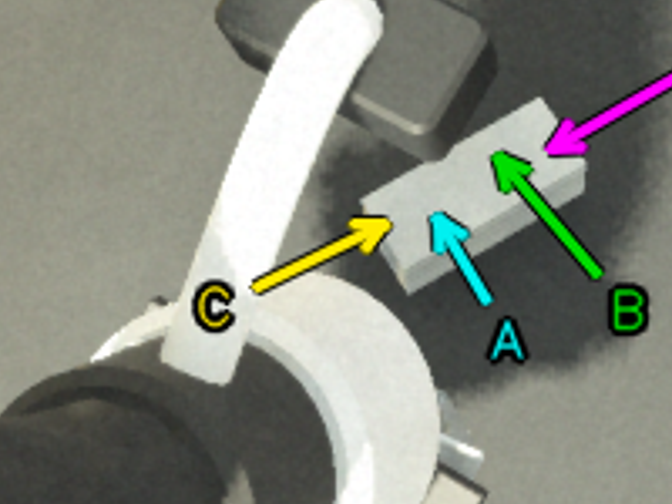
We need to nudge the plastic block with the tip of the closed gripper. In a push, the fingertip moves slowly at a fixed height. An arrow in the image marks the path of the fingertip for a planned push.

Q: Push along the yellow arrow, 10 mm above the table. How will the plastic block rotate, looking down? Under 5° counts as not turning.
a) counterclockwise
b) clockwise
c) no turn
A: c
